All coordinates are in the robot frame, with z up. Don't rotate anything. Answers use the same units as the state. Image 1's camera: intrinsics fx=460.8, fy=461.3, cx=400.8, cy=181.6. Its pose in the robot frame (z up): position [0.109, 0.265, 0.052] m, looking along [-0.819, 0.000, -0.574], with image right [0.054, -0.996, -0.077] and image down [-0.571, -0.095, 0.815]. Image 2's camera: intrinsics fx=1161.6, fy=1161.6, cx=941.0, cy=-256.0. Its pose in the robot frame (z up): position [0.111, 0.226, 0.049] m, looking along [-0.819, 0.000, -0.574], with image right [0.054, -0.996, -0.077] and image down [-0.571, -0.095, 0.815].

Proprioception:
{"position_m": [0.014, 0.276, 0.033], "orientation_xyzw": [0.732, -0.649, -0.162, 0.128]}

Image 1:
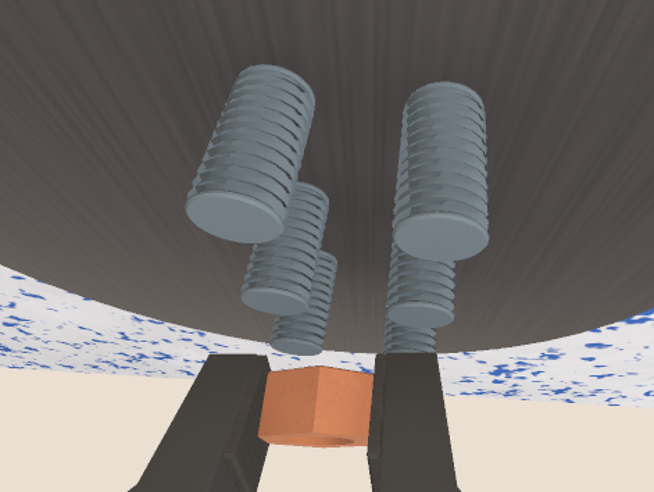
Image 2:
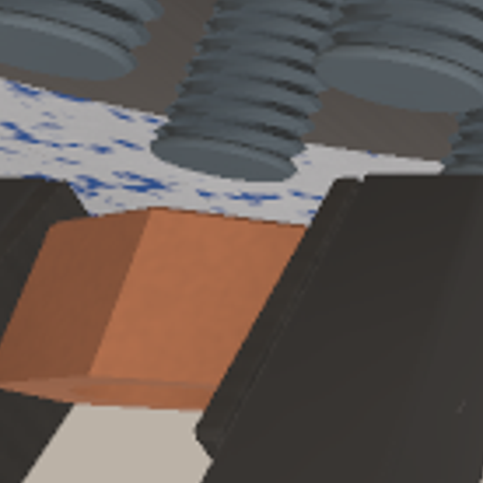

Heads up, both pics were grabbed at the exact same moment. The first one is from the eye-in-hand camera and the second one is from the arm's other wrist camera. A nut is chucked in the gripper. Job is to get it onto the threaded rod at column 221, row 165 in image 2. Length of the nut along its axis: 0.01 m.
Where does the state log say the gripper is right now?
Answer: [0.014, 0.276, 0.033]

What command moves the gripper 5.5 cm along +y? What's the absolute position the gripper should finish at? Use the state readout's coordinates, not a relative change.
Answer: [0.014, 0.331, 0.033]
